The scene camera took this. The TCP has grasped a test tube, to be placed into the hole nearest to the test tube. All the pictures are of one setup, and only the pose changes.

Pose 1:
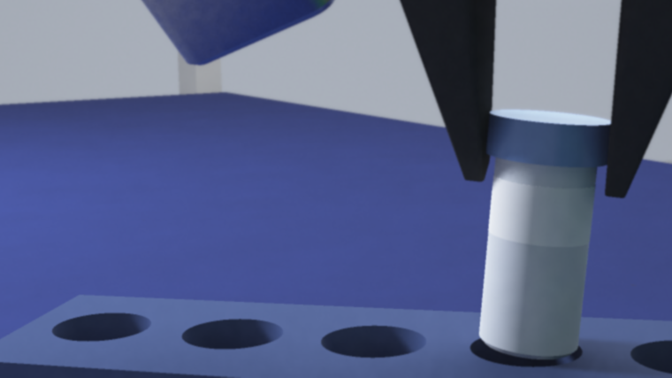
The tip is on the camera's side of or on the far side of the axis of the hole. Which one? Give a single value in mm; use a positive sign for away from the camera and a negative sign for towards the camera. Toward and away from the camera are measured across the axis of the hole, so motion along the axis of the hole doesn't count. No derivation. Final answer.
0

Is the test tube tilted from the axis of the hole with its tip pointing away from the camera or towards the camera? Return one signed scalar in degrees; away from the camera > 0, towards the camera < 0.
0

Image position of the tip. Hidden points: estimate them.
[527, 344]

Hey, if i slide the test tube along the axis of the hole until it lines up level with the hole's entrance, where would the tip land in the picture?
[527, 349]

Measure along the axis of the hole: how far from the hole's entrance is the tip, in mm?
1 mm

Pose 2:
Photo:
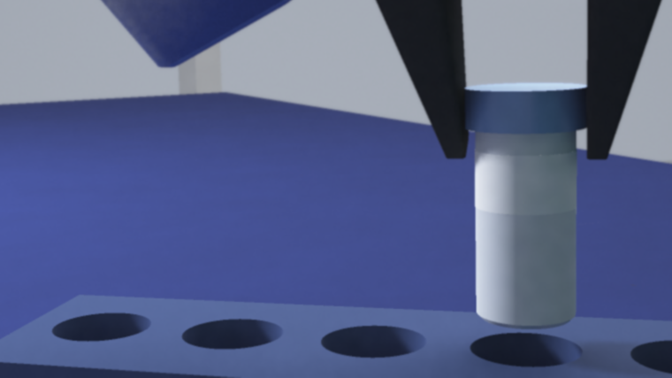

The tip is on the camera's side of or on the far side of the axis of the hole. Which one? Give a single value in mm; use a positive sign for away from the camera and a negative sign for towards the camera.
0

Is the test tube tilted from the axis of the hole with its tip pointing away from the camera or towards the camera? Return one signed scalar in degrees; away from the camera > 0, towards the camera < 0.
0

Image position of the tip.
[525, 316]

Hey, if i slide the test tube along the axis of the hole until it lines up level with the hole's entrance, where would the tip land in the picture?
[525, 348]

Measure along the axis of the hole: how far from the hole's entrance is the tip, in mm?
7 mm

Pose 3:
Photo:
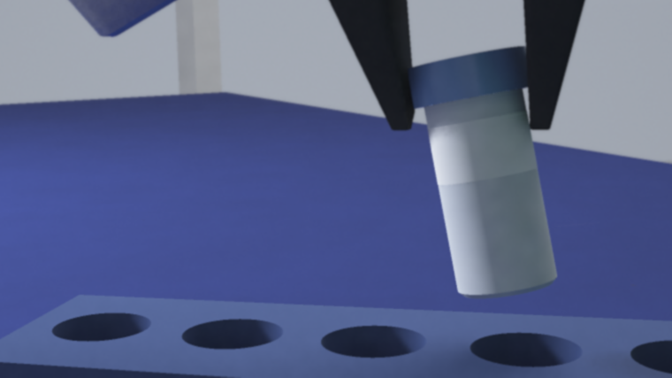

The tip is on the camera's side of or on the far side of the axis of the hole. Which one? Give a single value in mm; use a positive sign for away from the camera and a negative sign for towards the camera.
-4

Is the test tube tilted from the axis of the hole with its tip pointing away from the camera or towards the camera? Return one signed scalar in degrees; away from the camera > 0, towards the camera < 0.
-5

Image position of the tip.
[508, 288]

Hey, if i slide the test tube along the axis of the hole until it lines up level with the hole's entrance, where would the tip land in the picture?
[508, 354]

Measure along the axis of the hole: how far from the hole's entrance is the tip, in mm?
13 mm

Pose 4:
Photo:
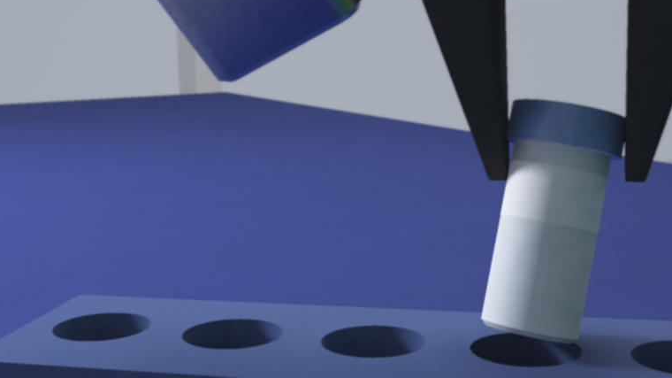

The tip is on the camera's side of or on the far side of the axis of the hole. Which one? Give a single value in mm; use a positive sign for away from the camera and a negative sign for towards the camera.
2

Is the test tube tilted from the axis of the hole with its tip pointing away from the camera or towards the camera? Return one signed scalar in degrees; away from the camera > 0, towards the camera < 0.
-13

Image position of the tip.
[528, 333]

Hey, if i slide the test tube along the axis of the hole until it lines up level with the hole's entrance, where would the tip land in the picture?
[528, 345]

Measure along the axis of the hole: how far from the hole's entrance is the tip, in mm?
3 mm

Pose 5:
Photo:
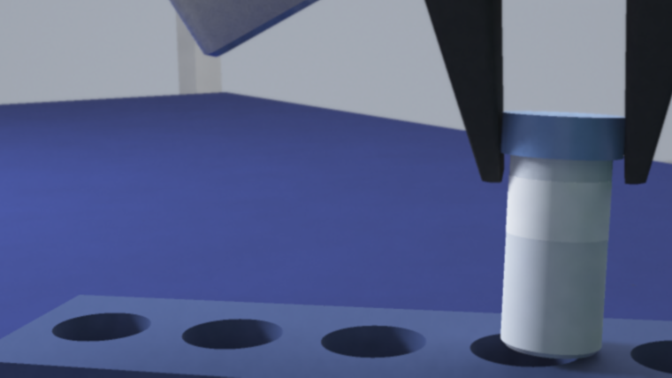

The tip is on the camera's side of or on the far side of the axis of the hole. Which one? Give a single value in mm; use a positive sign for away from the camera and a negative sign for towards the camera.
-2

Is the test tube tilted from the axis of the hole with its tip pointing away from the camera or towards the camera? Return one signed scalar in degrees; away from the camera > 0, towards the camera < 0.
-3

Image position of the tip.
[550, 346]

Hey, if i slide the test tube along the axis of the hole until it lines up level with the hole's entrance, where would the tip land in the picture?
[550, 352]

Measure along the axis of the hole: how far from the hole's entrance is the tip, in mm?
1 mm

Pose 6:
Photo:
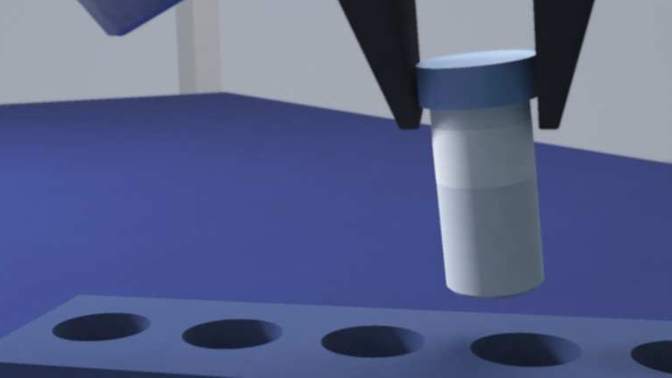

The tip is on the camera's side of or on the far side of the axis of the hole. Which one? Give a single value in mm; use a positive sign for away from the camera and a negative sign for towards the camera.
1

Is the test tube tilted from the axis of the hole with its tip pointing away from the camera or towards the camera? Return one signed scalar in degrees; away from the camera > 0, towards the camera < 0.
4

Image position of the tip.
[495, 284]

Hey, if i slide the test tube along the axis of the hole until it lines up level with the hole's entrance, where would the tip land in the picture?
[495, 345]

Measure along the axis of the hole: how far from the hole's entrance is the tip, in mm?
13 mm

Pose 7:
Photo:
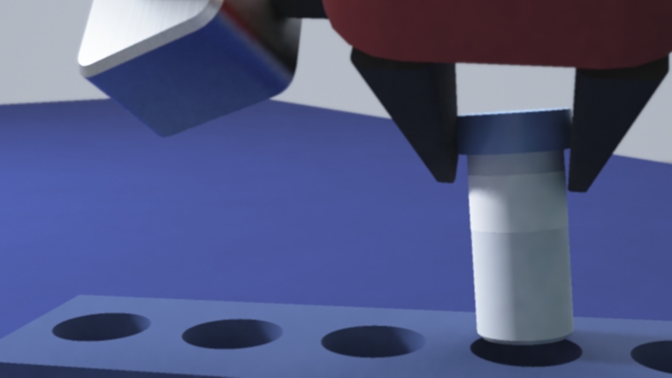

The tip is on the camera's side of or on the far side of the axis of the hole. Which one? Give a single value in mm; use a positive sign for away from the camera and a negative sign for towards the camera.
5

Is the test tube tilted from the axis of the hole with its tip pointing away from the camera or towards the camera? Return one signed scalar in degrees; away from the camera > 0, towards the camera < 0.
-4

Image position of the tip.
[525, 334]

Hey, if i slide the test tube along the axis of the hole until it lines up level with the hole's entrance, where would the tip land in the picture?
[525, 341]

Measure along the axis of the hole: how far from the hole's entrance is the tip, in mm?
1 mm

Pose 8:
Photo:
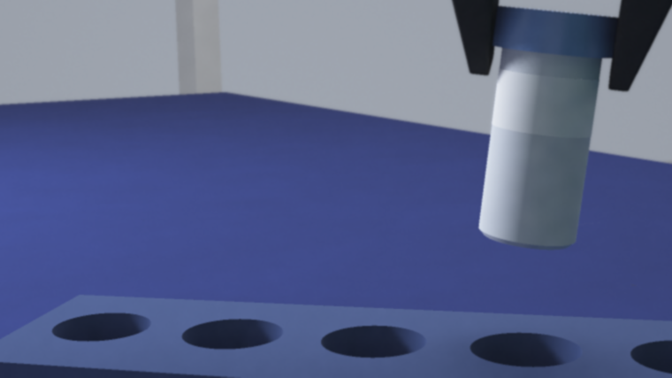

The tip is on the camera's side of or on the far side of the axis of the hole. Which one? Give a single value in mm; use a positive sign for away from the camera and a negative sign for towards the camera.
6

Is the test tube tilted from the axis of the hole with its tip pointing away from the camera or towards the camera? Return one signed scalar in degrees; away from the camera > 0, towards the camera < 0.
1

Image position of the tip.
[526, 238]

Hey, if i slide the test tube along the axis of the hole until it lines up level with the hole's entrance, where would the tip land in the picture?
[526, 340]

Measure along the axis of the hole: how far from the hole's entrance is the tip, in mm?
21 mm
